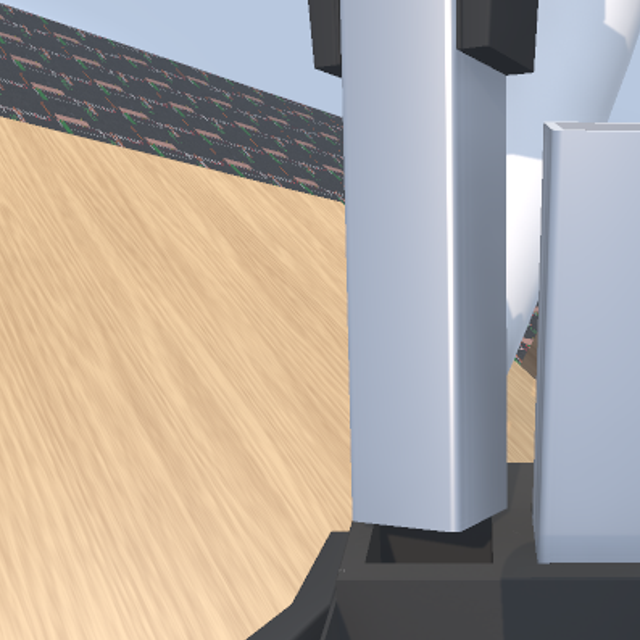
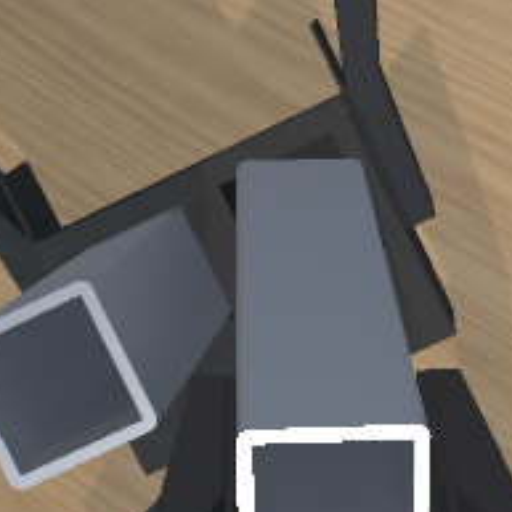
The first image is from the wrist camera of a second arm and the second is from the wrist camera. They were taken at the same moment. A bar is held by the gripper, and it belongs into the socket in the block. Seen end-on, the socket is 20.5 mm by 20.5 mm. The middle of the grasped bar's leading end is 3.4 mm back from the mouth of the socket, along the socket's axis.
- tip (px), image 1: [431, 513]
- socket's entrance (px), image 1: [432, 531]
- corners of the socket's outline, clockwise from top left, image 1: [378, 503], [491, 504], [493, 563], [364, 563]
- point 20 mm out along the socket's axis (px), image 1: [430, 423]
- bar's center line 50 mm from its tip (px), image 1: [428, 212]
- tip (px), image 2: [300, 218]
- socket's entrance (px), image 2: [302, 215]
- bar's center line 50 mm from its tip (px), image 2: [316, 358]
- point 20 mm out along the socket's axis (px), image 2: [291, 233]
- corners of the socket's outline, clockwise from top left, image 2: [218, 186], [331, 132], [385, 245], [273, 298]
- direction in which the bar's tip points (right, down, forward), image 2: [-0.05, -0.33, 0.94]
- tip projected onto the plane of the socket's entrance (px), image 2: [302, 215]
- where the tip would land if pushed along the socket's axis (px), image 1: [432, 531]

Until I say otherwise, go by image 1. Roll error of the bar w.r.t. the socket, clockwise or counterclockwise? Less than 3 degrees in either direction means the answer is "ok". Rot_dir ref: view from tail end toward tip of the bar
clockwise

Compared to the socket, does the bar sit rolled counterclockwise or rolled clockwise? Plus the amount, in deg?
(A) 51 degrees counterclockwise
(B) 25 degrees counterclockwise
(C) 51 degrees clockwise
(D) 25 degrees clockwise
D

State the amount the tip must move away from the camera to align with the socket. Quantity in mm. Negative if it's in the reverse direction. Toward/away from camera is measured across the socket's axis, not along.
0

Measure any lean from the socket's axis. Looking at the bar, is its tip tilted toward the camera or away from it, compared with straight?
toward

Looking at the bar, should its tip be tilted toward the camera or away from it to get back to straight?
away
